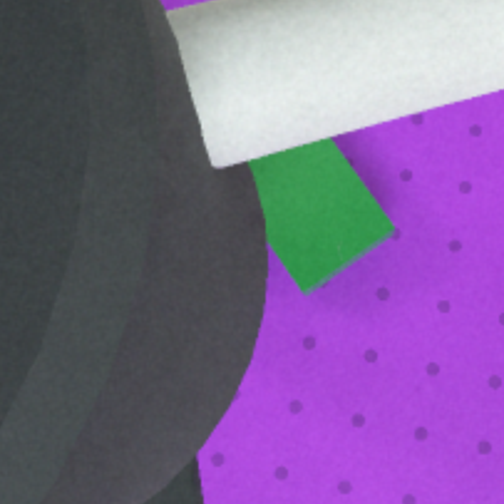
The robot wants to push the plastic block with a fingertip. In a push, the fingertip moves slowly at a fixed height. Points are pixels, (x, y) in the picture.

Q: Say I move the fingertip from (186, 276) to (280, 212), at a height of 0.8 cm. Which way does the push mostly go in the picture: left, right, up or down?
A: right

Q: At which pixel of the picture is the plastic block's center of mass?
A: (303, 197)

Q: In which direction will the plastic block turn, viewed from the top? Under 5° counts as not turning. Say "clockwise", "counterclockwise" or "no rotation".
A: no rotation
